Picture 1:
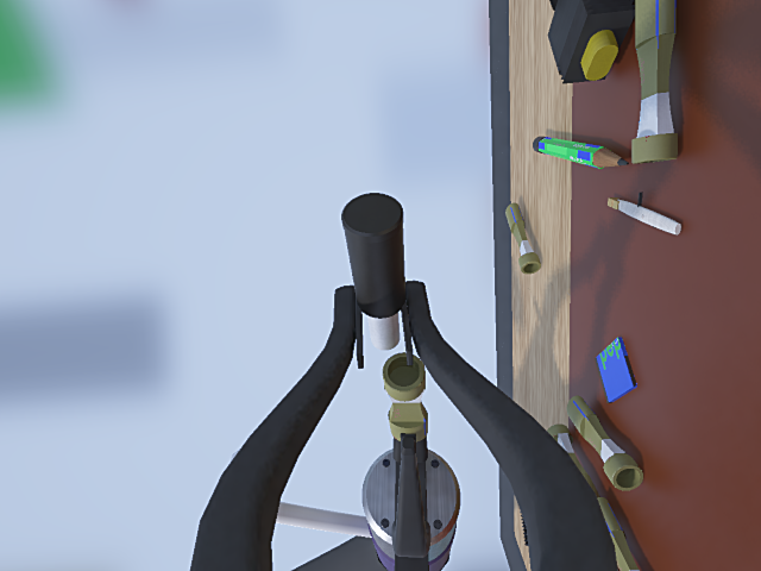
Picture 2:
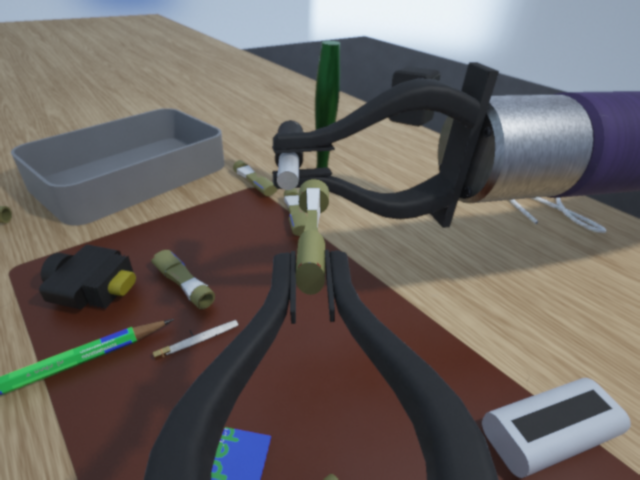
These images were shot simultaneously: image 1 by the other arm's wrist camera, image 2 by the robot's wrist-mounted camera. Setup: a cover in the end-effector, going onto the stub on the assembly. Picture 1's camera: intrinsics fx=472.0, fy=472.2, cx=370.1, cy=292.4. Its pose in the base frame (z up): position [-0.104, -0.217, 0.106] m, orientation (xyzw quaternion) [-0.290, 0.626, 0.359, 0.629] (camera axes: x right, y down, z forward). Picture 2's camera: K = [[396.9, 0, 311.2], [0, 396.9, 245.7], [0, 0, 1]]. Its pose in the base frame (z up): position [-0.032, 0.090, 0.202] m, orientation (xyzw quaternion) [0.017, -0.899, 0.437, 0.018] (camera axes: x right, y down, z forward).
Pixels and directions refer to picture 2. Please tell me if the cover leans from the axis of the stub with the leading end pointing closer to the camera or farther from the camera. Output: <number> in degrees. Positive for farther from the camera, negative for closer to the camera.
-1
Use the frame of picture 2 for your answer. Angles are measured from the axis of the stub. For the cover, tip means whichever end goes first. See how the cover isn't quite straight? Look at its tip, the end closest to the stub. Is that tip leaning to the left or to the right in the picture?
Right
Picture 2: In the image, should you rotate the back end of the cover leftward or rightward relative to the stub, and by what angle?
Rightward, 3°
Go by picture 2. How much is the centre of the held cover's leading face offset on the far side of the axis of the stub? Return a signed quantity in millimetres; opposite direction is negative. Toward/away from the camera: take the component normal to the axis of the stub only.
6
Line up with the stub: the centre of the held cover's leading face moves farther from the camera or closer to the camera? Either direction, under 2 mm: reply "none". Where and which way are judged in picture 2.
closer
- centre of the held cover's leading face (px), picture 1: [403, 371]
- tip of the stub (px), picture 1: [385, 337]
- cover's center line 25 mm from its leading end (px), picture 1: [406, 400]
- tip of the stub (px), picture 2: [287, 180]
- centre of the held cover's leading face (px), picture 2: [314, 192]
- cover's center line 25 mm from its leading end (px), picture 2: [312, 222]
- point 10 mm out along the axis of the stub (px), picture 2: [287, 191]
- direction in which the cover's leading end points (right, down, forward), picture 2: [0.03, -0.63, 0.78]
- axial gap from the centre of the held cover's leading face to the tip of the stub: 1 mm
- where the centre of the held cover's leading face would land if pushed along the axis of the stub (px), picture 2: [313, 191]
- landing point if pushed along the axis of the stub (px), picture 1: [403, 369]
